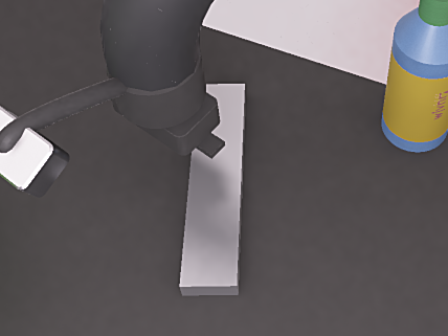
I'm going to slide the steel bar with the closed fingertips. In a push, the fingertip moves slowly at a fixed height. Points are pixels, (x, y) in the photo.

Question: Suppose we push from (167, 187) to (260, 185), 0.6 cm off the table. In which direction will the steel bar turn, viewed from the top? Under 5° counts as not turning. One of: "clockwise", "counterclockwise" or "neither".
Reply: counterclockwise
